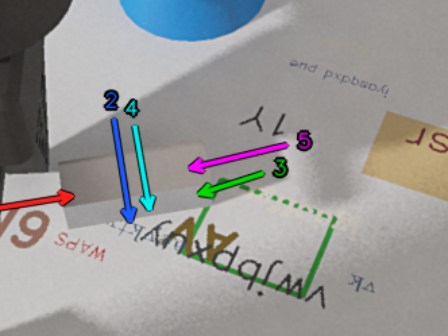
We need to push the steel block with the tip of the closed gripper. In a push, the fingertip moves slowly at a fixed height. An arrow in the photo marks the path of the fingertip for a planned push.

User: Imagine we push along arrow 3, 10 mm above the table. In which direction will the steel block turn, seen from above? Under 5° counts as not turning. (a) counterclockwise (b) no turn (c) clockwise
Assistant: c
